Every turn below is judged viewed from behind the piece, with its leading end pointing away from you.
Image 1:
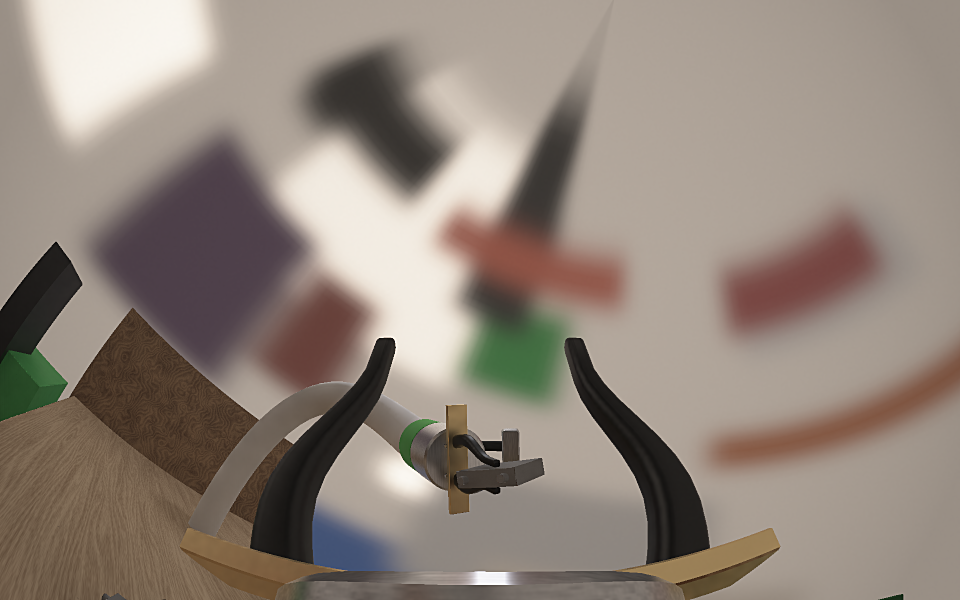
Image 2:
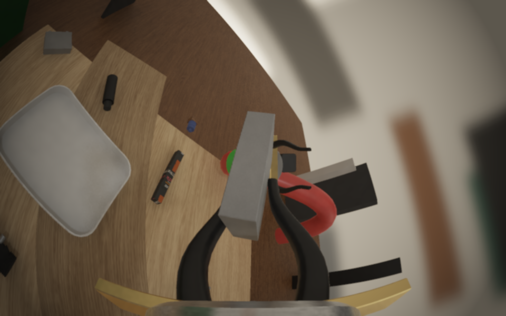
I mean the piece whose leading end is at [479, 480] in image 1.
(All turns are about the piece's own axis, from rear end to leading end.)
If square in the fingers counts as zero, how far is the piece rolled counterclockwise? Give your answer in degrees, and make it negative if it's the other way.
-11
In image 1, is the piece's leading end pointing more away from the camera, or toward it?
Toward
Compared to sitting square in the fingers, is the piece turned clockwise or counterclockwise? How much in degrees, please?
11 degrees clockwise
